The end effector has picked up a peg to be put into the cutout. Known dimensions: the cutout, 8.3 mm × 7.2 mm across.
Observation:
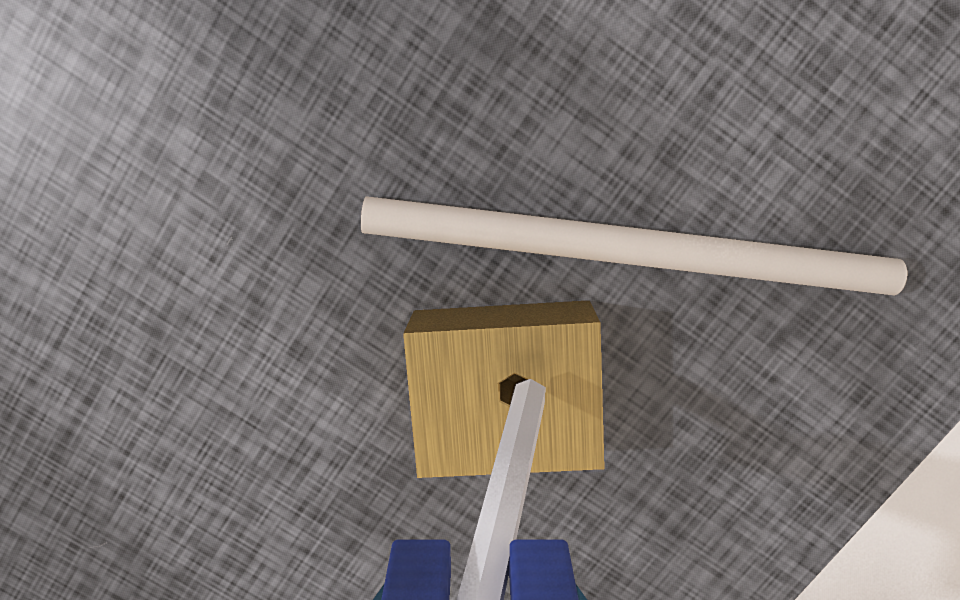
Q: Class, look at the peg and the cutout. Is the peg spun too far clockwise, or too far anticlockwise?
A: clockwise
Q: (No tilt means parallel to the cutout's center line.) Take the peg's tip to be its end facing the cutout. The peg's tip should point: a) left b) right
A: a
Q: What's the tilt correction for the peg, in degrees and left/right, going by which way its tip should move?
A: 11° left
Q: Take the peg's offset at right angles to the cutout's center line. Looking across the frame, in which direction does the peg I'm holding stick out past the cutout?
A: To the right.
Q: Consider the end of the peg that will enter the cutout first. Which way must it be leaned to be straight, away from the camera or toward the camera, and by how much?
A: Away from the camera, 13°
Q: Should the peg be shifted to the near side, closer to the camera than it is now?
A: No
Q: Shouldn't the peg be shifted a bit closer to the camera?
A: No
